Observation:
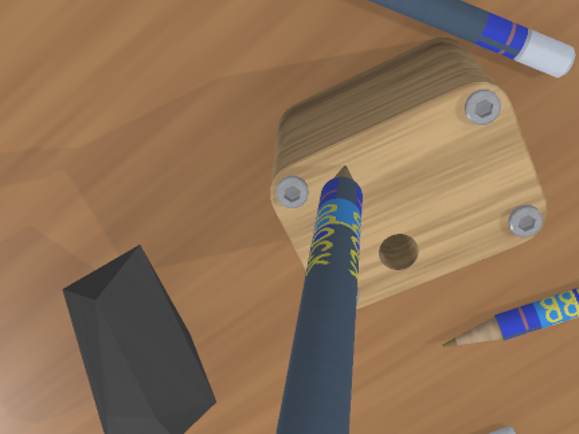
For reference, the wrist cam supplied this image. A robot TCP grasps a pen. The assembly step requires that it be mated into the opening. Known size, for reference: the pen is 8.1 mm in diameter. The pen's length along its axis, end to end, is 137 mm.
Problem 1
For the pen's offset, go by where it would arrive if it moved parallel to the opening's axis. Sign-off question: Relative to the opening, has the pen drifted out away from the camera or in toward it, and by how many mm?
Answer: In toward the camera, 22 mm

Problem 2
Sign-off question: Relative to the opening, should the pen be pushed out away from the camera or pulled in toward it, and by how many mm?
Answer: Out away from the camera, 22 mm

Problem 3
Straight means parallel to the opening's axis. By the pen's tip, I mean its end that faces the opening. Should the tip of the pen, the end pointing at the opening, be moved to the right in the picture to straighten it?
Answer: No

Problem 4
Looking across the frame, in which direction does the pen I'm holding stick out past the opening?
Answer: To the left.

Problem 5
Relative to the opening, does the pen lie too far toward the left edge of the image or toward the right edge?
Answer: It lies too far toward the left edge.

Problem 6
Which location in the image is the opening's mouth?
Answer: (398, 252)

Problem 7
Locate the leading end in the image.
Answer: (345, 167)

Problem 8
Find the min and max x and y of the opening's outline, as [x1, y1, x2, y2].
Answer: [378, 233, 418, 269]

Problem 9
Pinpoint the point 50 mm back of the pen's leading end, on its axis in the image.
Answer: (332, 273)

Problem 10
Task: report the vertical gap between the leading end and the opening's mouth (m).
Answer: 0.001 m

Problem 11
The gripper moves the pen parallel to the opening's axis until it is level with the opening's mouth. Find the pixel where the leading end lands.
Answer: (344, 166)
